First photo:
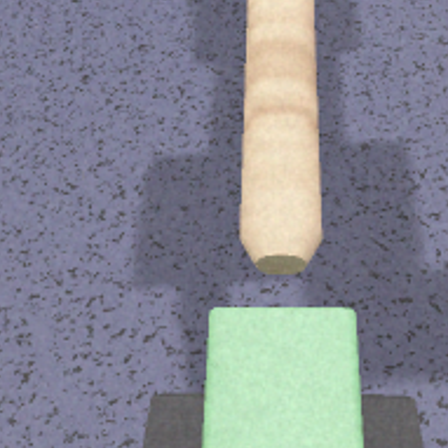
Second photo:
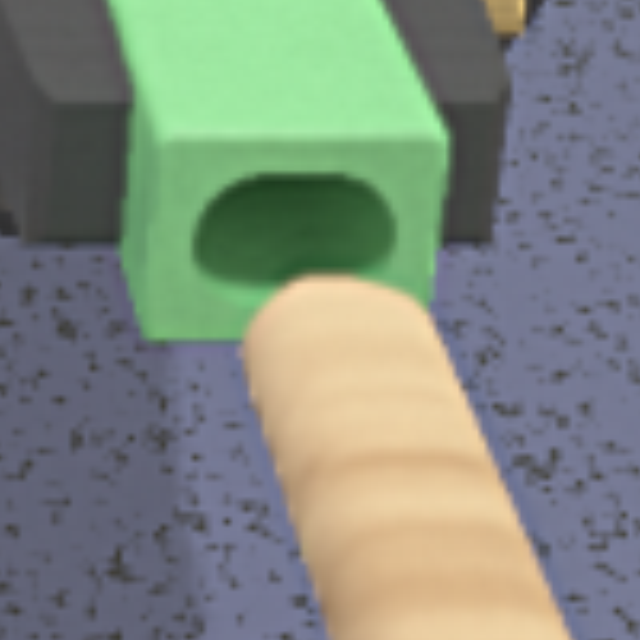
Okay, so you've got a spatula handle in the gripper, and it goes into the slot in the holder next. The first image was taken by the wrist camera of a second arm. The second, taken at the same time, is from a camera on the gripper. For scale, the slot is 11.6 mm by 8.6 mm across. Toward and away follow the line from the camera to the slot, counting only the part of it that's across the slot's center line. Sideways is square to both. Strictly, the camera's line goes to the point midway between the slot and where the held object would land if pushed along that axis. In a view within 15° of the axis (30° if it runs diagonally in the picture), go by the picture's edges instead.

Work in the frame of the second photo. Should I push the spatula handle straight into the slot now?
Yes. It's lined up and straight, so slide it straight in.

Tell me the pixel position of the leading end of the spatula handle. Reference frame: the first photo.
(281, 264)

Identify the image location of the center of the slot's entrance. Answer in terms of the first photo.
(282, 334)

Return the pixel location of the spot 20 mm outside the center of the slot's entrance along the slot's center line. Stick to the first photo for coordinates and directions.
(282, 195)

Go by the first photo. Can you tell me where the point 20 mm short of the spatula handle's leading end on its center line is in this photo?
(280, 139)

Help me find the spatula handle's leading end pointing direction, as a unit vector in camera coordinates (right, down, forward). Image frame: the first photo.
[-0.02, 0.73, -0.69]

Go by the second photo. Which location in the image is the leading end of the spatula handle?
(326, 315)

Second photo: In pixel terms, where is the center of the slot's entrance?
(294, 241)

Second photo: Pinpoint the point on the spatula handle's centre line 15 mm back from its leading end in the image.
(377, 451)

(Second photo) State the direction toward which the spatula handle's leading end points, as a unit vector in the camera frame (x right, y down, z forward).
[0.00, -0.47, 0.88]

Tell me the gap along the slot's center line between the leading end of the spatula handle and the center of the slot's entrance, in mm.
9.4 mm

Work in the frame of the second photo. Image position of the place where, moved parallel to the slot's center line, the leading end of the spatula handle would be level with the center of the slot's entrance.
(297, 239)

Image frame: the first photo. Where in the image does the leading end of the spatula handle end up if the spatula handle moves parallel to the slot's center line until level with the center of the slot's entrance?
(281, 334)

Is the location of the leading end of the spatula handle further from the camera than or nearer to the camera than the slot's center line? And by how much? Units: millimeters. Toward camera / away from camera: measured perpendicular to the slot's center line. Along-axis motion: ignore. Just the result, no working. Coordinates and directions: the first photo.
Nearer, 0.1 mm
